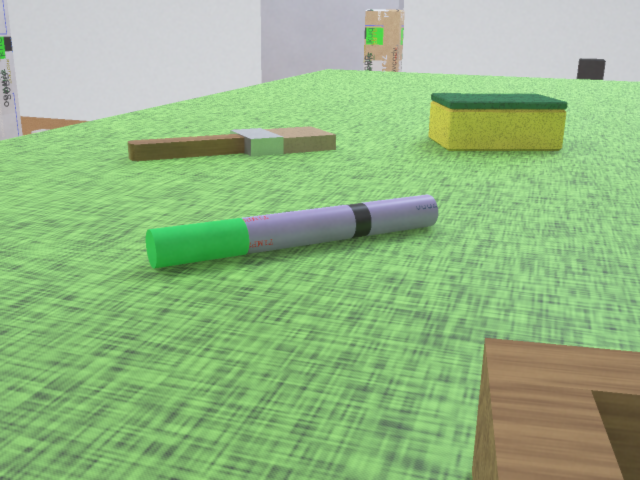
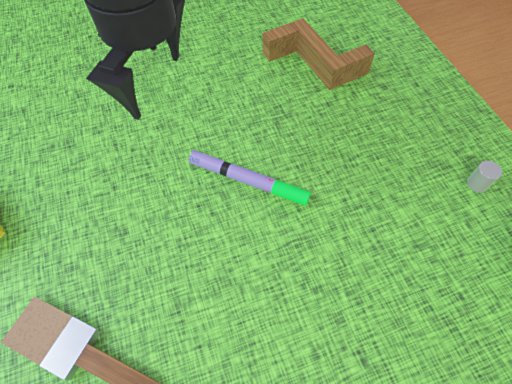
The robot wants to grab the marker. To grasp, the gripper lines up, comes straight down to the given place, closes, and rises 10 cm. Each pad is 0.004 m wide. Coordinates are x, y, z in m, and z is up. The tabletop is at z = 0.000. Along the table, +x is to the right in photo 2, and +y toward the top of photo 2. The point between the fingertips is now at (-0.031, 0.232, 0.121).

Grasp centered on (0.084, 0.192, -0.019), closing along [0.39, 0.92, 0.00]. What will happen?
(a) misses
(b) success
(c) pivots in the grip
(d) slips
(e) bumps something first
e
